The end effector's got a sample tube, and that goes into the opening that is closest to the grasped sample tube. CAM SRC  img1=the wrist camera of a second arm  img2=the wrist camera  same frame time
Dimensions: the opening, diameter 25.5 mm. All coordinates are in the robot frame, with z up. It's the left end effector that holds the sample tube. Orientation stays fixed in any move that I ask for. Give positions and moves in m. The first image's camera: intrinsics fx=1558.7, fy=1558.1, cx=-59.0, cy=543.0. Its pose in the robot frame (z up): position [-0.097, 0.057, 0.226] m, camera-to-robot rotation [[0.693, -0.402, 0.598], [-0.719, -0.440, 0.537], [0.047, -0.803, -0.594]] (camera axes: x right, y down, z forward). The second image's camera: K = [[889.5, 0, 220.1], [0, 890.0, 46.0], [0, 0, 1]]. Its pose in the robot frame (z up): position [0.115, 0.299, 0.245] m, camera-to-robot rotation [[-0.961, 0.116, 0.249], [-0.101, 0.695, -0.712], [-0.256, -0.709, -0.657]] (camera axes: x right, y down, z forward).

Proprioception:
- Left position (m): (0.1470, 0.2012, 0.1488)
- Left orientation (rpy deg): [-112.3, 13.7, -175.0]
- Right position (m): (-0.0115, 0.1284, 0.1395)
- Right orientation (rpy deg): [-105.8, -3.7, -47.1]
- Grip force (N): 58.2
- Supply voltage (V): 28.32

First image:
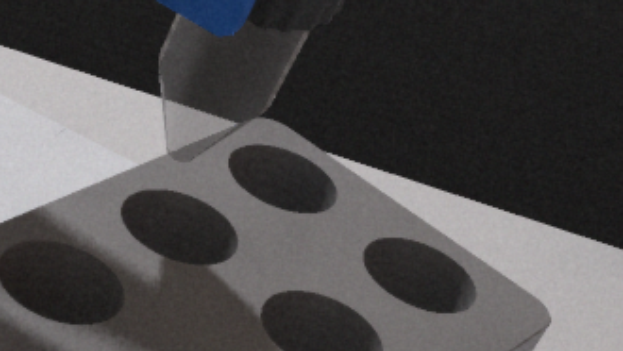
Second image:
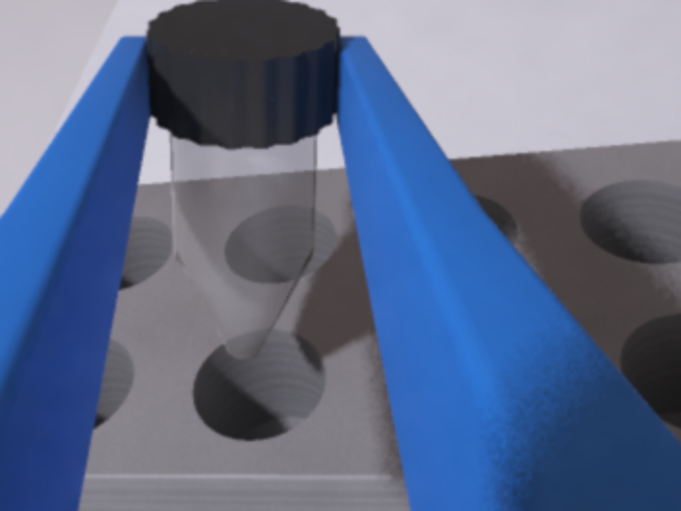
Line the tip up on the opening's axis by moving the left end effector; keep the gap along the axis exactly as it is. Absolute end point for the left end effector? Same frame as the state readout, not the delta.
(0.1482, 0.1957, 0.1474)
